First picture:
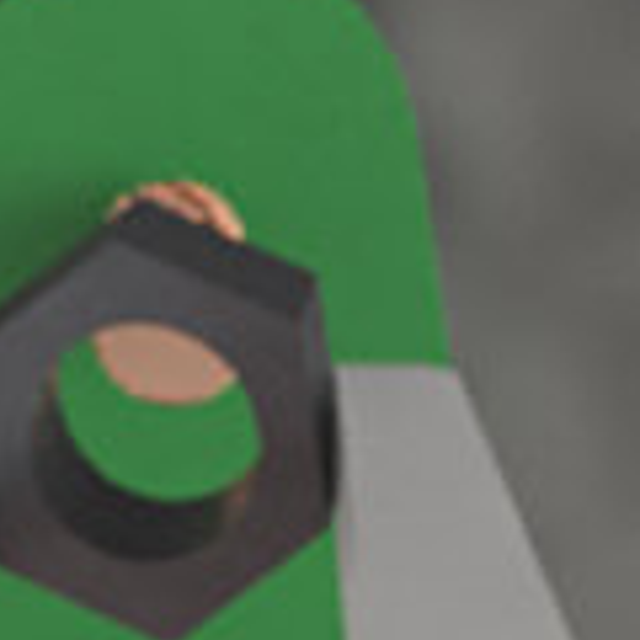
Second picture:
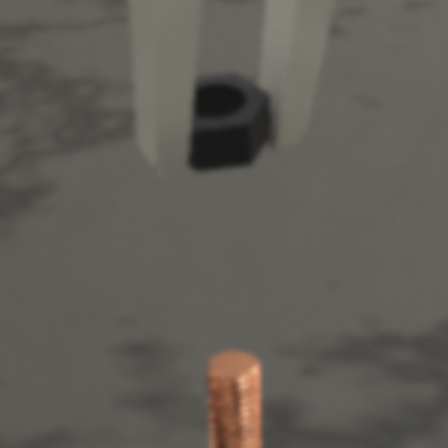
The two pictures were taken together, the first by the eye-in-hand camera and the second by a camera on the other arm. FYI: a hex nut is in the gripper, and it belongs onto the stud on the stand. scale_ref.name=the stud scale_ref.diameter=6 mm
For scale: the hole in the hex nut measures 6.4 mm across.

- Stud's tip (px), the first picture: (172, 319)
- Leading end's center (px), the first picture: (168, 385)
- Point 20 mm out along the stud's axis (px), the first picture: (175, 399)
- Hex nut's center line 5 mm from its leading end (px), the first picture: (143, 442)
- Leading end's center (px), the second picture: (218, 143)
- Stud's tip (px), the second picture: (233, 363)
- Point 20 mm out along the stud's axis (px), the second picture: (227, 199)
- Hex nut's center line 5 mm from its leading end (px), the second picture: (214, 101)
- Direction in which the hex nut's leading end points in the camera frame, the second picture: [0.04, 0.72, 0.69]
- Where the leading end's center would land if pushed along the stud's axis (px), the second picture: (226, 359)
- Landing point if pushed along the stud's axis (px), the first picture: (166, 283)
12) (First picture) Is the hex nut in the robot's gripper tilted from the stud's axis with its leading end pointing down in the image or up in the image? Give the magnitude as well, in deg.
10° up
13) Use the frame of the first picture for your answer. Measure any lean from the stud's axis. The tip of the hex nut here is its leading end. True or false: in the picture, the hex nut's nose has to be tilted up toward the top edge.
False
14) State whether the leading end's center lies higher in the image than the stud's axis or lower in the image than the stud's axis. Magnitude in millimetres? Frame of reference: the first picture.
1 mm higher
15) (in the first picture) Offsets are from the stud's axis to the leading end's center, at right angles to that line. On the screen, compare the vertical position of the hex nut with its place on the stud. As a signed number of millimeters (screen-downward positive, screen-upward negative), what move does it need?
+1 mm
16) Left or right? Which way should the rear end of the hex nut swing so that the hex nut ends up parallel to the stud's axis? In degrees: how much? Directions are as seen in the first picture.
8° right
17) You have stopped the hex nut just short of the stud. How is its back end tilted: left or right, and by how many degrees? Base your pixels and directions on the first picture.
Left, 8°
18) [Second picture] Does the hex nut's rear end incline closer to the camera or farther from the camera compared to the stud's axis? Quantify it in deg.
13° closer
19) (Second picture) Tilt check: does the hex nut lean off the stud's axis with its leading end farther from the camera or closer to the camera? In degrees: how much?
13° farther
